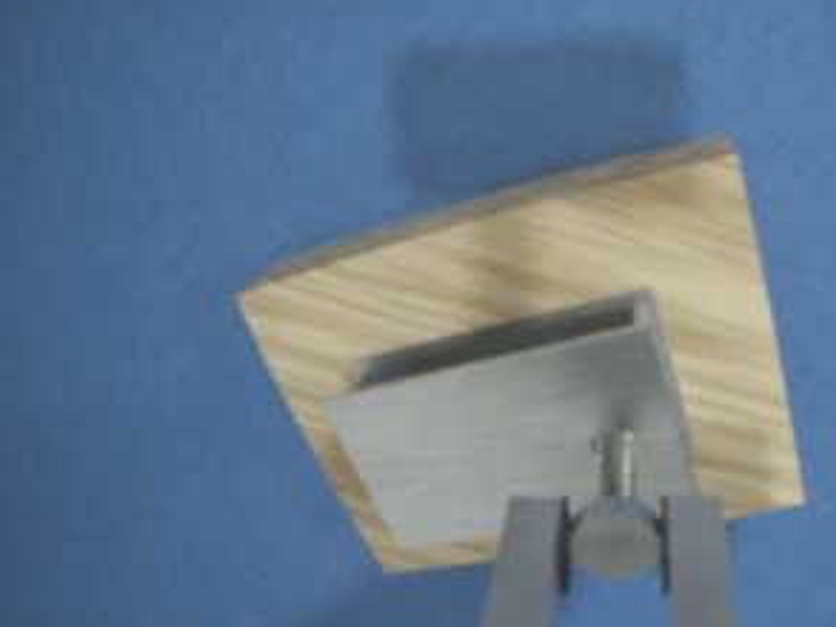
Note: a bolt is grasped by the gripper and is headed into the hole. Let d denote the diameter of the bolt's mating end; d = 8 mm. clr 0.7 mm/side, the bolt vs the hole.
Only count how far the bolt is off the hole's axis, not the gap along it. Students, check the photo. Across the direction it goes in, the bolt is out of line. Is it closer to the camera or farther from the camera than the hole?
Closer
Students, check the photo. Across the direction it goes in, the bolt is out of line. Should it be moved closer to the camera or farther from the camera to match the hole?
Farther
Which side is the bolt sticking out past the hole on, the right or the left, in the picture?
right
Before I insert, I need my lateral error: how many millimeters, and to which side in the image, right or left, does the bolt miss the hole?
1.9 mm, right
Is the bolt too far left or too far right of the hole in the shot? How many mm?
Right, 1.9 mm
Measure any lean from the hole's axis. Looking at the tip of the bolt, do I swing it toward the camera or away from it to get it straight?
Away
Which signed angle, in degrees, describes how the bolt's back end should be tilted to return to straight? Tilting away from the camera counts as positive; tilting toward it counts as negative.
-2°
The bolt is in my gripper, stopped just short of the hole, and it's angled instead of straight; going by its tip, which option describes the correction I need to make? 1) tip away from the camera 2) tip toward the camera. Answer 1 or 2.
1
